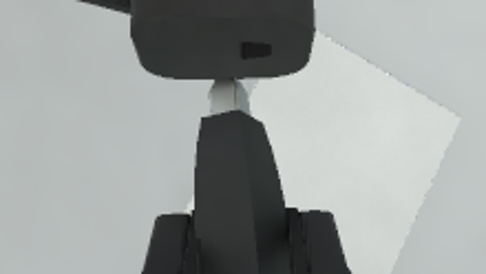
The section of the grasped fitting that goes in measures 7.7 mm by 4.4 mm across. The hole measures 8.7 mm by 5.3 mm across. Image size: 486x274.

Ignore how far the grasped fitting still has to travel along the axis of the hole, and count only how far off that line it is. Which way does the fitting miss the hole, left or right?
left
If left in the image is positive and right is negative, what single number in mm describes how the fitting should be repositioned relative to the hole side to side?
-4.3 mm
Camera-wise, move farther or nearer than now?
Farther
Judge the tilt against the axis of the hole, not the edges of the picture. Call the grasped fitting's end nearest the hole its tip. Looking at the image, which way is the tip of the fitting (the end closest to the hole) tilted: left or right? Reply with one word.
left
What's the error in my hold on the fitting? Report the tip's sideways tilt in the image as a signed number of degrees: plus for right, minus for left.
-6°
